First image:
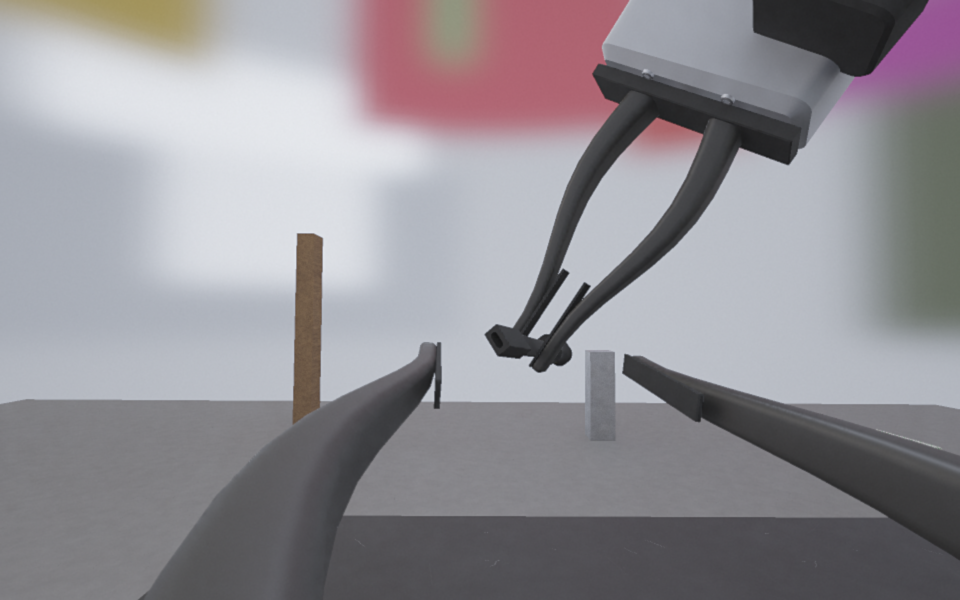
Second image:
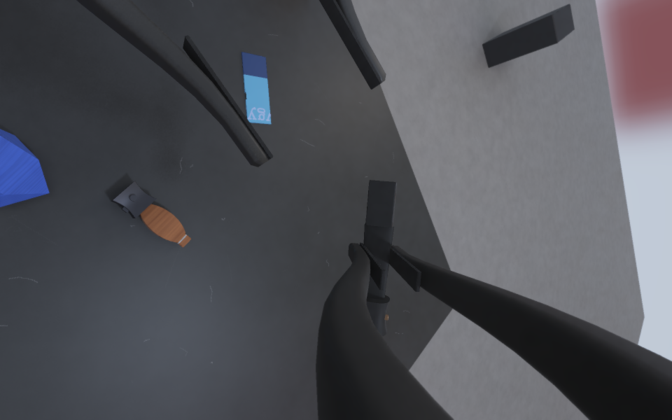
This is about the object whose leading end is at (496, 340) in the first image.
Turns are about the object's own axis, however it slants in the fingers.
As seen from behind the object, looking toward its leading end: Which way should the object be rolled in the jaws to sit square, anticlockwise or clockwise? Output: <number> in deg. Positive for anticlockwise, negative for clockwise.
-18
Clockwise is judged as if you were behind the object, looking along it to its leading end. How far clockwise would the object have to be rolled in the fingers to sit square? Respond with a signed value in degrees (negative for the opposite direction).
18
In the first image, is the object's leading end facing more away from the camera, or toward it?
toward
